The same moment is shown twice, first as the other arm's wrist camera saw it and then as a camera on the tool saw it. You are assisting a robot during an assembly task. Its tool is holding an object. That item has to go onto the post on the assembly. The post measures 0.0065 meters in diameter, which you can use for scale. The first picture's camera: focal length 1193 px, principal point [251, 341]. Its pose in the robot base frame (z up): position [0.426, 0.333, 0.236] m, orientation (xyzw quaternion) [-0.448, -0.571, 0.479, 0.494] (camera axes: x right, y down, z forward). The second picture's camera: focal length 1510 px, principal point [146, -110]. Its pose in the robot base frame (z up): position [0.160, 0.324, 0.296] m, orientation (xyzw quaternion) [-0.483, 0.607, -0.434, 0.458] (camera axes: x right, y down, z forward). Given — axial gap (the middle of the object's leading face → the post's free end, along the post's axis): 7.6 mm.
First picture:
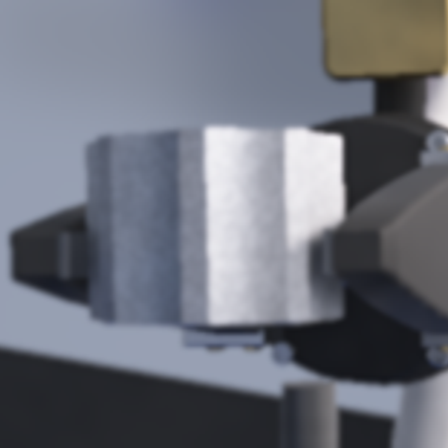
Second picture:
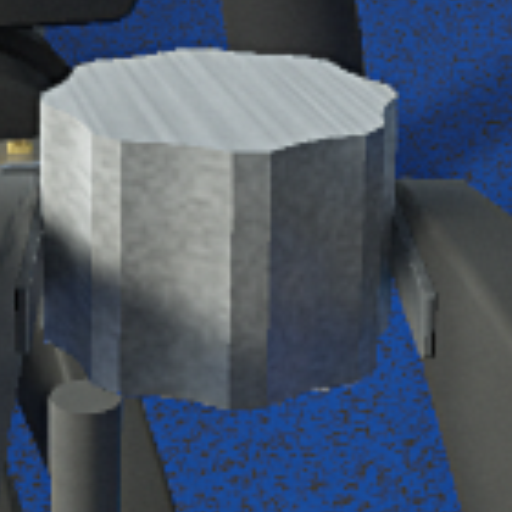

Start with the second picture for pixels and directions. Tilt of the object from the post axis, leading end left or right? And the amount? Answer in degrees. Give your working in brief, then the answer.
Leading end at [216, 327]
20 mm back along its center line: [219, 108]
If it were straight, that would be at [219, 108]
The difference has a component of 0.0 px right
At about 11.58 px/mm, that's 0.0 / 11.58 = 0.0 mm
Its tail end leans asin(0.0 / 20) = 0° that way
So: 0°
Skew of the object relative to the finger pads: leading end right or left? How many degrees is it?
0°
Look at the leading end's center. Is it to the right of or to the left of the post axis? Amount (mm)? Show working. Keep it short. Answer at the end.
Leading end at [216, 327], post at [85, 396]
Gap along the axis ≈ 7.6 mm
Pushed straight on, it lands at [215, 407]
Its miss has a component of 129.5 px right
Scale that way ≈ 11.13 px/mm
Offset = 129.5 / 11.13 = 11.6 mm
So: right, 11.6 mm
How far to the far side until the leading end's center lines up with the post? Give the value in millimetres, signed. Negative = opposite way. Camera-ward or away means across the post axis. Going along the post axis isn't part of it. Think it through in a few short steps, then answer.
The second picture: leading end at [216, 327], post at [85, 396]
The first picture: leading end at [216, 318], post at [308, 383]
Let g be the gap along the axis, d the offset away from the second picture's camera, and s the offset to the right in the second picture
s ≈ 11.6 mm
In the second picture it looks 5.6 mm out along the axis: 0.89 g + 0.46 d - 0.02 s = 5.6
In the first picture it looks 8.0 mm out along the axis: 0.99 g - 0.11 d + 0.02 s = 8.0
Solving: g = 7.6 mm, d = -2.1 mm
So: +2.1
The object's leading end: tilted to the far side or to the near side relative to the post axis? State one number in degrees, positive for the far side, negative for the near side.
0
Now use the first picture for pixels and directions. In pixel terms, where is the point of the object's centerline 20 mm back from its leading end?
[213, 152]
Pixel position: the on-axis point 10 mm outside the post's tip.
[307, 298]
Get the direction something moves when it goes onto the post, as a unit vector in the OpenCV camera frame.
[0.02, 1.00, 0.07]
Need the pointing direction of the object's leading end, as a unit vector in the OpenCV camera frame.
[0.02, 1.00, 0.07]
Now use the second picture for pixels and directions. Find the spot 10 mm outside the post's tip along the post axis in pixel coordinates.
[86, 291]
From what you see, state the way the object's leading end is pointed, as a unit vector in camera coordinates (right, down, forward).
[-0.01, 0.99, 0.15]
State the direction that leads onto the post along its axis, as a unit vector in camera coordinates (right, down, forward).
[-0.01, 0.99, 0.15]
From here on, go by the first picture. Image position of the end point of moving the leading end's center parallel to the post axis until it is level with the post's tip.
[217, 380]
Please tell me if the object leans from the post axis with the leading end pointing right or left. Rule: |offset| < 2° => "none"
none
